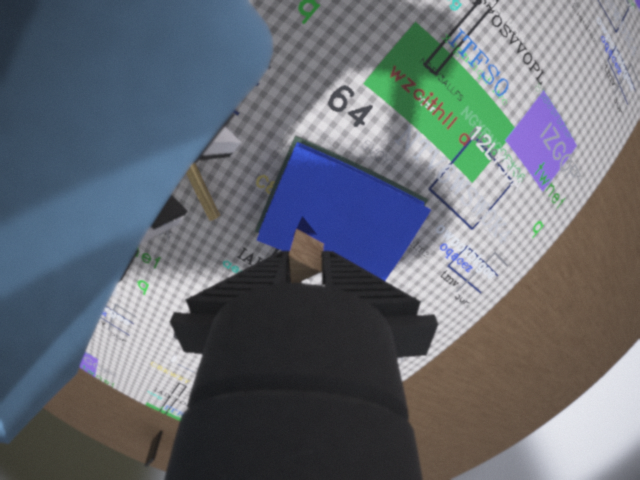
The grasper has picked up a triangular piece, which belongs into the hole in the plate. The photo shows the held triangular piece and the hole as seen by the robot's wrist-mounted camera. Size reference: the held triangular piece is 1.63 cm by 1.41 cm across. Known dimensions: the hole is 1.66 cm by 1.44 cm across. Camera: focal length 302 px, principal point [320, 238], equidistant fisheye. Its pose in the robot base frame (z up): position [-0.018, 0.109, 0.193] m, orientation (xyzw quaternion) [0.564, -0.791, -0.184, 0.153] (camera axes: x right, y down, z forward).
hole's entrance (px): [304, 229]
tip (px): [305, 243]
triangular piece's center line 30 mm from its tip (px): [300, 271]
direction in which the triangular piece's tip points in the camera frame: [0.04, -0.40, 0.92]
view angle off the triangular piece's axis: 25 degrees
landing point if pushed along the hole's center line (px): [306, 216]

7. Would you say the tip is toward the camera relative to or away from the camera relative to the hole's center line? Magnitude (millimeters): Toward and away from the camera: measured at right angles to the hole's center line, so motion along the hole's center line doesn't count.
toward, 8.8 mm

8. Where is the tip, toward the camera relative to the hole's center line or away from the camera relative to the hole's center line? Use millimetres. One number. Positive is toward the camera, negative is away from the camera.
8.8

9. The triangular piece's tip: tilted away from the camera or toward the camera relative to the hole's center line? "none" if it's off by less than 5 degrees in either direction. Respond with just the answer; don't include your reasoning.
none

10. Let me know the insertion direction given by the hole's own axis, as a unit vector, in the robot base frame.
[0.00, 0.00, -1.00]

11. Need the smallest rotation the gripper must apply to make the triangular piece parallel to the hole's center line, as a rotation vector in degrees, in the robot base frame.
[3, -5, 0]

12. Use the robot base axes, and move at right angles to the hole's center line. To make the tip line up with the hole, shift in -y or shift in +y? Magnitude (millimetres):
+y, 4.3 mm

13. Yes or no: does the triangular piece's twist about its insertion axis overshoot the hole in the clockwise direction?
No

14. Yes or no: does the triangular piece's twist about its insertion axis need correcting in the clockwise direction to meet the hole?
Yes

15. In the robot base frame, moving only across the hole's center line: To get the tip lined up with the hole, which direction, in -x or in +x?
-x
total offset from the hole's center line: 8.9 mm
